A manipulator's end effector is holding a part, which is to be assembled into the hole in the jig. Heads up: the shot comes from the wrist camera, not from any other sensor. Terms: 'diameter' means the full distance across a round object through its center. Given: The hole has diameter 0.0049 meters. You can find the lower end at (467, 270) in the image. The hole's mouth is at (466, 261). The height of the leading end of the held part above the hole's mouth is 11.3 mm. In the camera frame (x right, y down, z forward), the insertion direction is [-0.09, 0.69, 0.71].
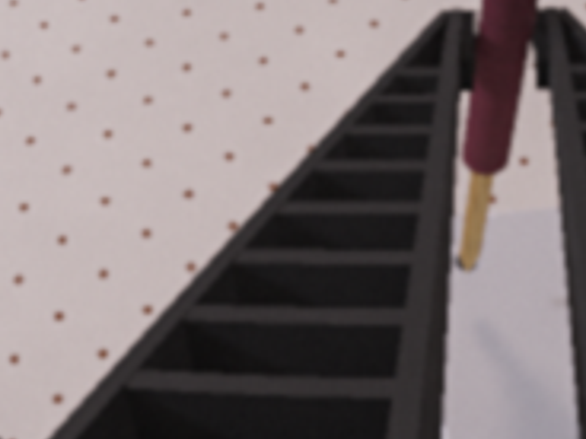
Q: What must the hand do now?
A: Tilt the part's back end 2.5 degrees to the near side, pivoting on its lower end. Shift the part 9 mm to the far side. Then slide it straight in.
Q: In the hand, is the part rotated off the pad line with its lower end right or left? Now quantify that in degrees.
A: 7.2 degrees left
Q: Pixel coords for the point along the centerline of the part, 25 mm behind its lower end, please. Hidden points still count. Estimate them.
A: (479, 194)
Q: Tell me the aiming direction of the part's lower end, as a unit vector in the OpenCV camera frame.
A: [-0.10, 0.72, 0.68]
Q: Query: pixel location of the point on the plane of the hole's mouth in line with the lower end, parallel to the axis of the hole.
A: (463, 298)
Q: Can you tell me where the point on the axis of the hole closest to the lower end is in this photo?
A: (470, 231)
